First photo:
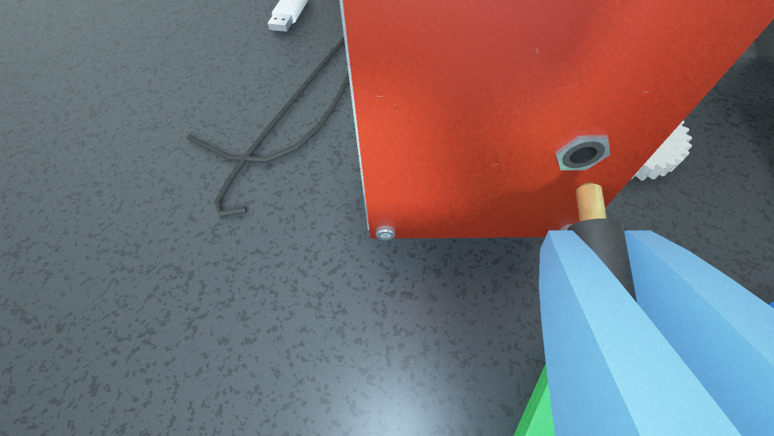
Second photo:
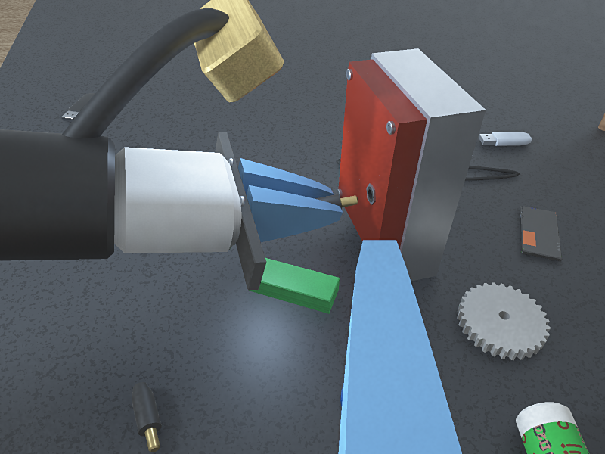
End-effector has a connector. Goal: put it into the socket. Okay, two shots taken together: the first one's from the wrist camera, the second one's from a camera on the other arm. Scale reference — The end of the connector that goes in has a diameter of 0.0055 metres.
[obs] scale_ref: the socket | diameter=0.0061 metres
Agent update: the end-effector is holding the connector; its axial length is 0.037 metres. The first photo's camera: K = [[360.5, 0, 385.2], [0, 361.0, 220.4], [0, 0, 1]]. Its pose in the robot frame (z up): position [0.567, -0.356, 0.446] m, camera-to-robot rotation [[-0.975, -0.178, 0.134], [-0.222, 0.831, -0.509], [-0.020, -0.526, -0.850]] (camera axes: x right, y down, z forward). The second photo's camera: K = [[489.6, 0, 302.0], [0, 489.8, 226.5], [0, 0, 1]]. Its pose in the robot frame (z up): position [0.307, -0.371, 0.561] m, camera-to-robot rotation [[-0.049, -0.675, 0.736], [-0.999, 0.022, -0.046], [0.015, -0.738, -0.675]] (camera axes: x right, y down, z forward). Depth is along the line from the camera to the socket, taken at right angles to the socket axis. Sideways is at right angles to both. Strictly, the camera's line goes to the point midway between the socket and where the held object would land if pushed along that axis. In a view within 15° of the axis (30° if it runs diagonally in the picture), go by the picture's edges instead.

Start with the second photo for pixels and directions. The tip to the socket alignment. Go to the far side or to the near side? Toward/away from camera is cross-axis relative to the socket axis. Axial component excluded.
Near side

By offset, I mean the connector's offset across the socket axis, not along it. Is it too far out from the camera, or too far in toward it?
Too far out from the camera, 1.6 mm.

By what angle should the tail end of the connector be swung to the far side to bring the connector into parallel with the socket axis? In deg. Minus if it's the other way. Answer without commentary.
-9

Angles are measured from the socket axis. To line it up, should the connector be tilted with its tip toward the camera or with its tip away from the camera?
Tilt it 9° with its tip away from the camera.
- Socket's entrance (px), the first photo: (583, 155)
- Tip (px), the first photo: (588, 186)
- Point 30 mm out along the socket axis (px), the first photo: (625, 266)
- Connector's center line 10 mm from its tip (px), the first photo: (593, 224)
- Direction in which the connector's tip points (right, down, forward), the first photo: [0.10, -0.91, 0.40]
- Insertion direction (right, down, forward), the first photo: [0.00, -0.85, 0.53]
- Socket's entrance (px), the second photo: (370, 194)
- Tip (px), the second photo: (357, 199)
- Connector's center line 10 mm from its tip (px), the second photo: (341, 203)
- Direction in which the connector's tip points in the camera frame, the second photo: [0.98, -0.20, 0.04]
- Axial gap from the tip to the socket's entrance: 7.8 mm
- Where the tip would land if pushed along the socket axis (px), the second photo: (369, 197)
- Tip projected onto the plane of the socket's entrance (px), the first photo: (578, 162)
